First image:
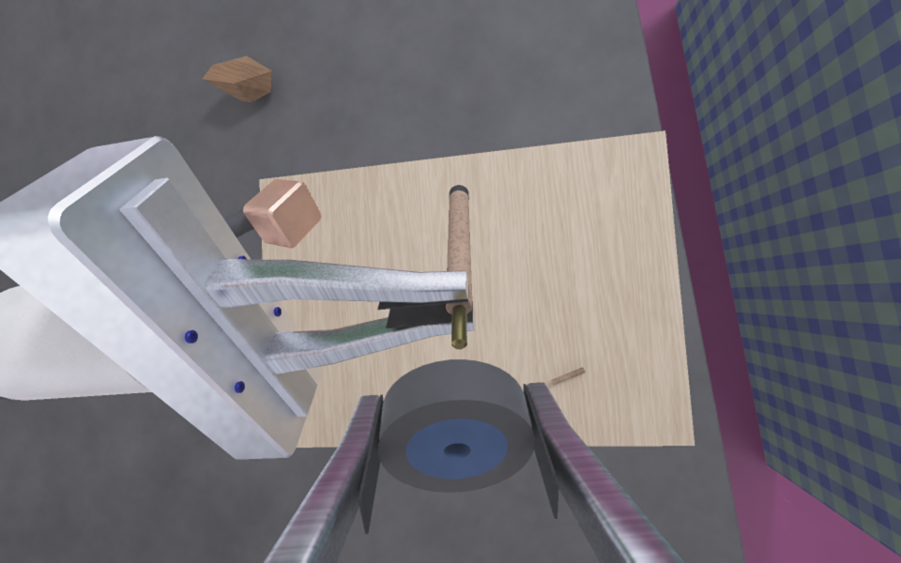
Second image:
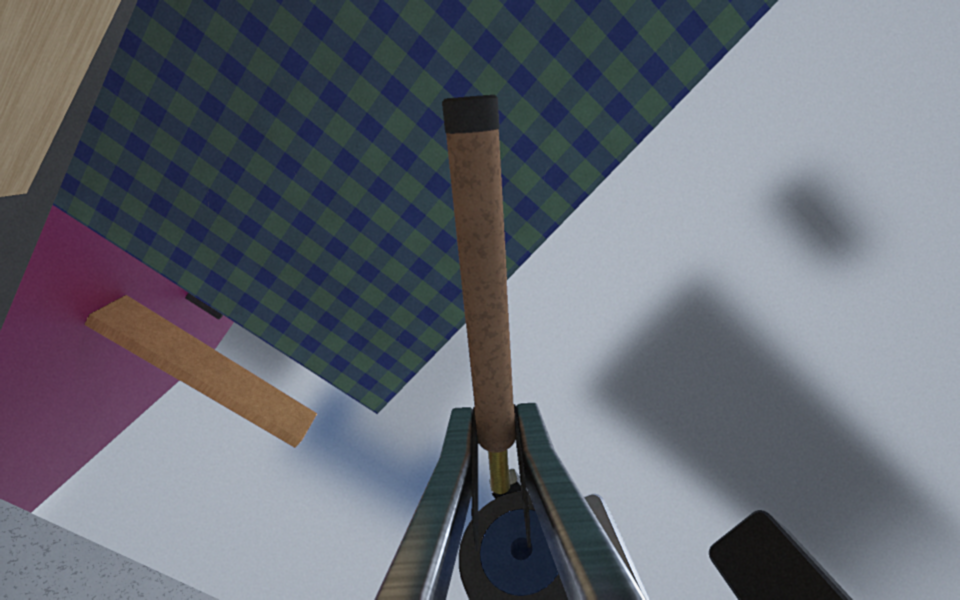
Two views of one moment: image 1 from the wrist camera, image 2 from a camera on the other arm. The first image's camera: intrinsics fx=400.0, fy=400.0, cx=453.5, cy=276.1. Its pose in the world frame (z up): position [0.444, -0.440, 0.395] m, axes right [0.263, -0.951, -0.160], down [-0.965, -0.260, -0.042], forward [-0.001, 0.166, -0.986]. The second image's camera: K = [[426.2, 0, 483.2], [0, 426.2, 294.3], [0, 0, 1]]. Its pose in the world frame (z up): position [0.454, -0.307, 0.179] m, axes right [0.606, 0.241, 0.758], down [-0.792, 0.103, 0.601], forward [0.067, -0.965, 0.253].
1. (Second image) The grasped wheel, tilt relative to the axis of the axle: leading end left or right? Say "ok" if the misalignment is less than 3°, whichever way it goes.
left
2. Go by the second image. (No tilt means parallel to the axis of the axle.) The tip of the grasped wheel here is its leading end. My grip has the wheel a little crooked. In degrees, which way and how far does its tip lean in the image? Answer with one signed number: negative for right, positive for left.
7°
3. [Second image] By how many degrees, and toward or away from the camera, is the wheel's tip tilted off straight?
5 degrees, toward the camera.
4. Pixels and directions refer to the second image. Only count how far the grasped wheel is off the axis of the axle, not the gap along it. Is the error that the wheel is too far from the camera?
No
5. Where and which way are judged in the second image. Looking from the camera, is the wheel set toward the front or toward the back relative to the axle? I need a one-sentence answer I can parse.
It is set toward the front.
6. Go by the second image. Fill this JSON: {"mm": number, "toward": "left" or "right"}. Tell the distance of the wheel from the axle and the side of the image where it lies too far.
{"mm": 5.2, "toward": "right"}
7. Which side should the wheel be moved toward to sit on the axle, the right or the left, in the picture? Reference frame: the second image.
left
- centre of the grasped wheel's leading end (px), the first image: (454, 407)
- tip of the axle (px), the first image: (459, 346)
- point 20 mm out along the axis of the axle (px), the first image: (459, 395)
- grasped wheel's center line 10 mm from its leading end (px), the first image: (456, 437)
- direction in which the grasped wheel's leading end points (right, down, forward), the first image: [-0.05, -0.56, 0.83]
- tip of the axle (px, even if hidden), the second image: (500, 488)
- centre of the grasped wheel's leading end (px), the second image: (521, 548)
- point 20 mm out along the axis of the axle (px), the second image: (504, 533)
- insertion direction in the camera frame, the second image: [-0.07, -0.91, -0.41]
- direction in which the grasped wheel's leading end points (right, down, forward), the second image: [-0.20, -0.85, -0.49]
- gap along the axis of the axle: 27.1 mm
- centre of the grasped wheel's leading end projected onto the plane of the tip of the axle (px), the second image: (518, 489)
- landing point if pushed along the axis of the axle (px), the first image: (454, 337)
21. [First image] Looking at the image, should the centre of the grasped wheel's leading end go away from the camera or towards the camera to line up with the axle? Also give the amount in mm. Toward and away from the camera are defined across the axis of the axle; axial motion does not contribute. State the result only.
away, 5.0 mm
